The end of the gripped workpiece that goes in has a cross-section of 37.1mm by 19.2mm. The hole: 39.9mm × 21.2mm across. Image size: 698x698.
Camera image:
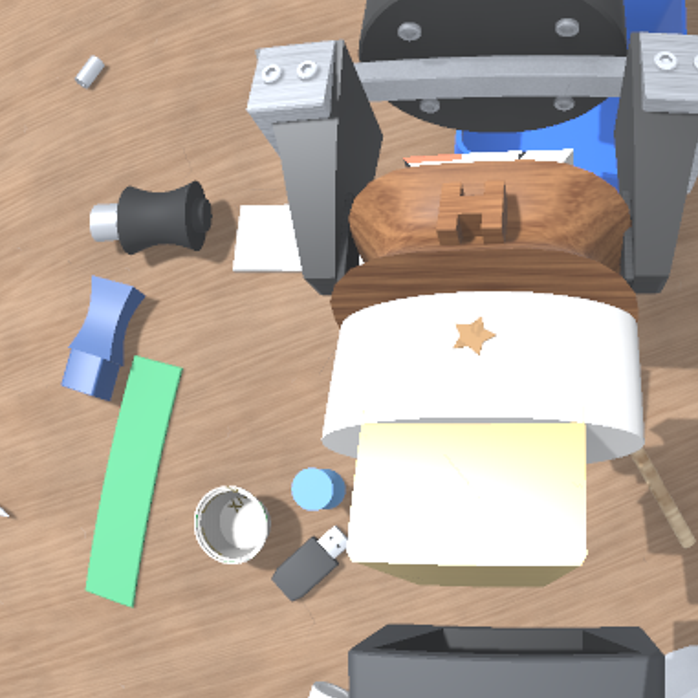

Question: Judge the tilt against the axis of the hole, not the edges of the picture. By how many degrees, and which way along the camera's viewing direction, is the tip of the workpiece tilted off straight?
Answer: 16° toward the camera
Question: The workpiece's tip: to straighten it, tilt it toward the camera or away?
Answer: Away, by 16°.
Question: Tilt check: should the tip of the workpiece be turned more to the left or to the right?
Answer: right
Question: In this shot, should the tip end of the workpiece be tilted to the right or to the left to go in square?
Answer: It should be tilted to the right.
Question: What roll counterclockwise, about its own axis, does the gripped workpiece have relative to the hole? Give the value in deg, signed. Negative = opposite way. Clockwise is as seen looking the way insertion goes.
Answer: -3
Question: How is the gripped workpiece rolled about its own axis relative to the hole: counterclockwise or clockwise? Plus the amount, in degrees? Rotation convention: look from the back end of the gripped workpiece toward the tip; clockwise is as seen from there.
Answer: clockwise, 3°
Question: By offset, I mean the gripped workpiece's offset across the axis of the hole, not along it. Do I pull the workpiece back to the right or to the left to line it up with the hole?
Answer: right
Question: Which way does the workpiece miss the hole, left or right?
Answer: left
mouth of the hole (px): (509, 641)
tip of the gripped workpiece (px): (472, 576)
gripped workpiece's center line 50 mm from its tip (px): (486, 317)
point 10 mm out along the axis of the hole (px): (509, 580)
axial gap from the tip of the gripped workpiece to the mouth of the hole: 10.4 mm
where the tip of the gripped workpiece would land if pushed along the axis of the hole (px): (472, 638)
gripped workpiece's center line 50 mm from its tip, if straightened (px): (477, 283)
